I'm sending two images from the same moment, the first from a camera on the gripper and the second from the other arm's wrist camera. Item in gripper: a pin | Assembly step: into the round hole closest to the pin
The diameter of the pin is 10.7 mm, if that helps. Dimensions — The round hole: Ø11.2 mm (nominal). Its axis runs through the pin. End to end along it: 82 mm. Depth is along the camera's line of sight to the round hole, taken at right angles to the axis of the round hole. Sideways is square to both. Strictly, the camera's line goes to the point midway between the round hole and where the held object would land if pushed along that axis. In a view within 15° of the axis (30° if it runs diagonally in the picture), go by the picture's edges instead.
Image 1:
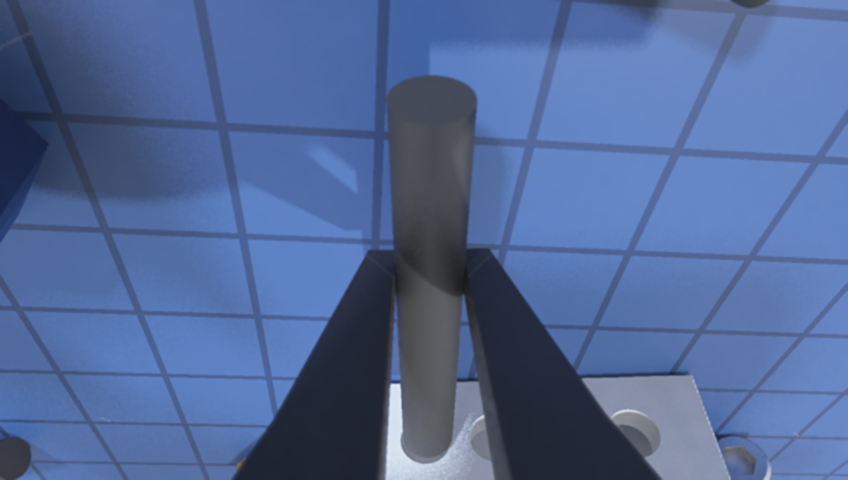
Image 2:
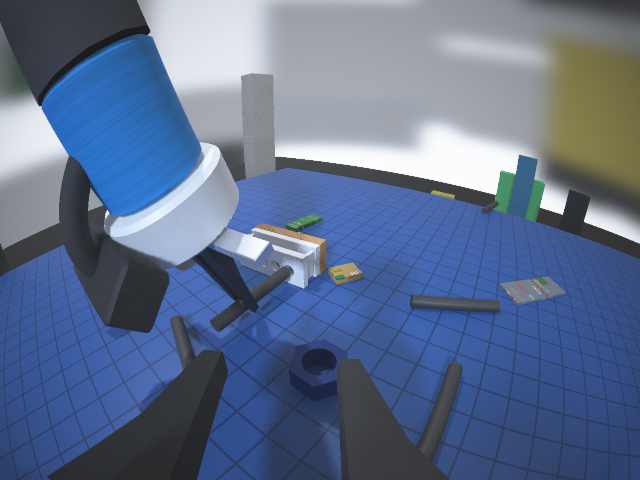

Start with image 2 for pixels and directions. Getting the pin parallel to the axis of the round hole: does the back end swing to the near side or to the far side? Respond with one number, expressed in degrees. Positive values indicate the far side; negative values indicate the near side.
-1
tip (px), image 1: (427, 433)
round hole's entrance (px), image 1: (425, 439)
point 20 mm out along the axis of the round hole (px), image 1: (423, 391)
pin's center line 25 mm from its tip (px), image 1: (428, 368)
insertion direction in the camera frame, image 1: [0.02, 0.70, 0.72]
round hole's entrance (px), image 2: (288, 270)
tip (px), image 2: (285, 271)
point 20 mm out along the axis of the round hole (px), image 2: (274, 281)
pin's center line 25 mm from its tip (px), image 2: (267, 286)
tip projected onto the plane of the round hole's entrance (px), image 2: (288, 270)
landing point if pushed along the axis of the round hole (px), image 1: (428, 441)

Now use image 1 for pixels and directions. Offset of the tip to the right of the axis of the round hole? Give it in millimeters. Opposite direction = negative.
0.5

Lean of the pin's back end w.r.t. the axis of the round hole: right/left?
right

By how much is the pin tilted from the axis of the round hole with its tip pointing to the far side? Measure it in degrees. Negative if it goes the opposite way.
0
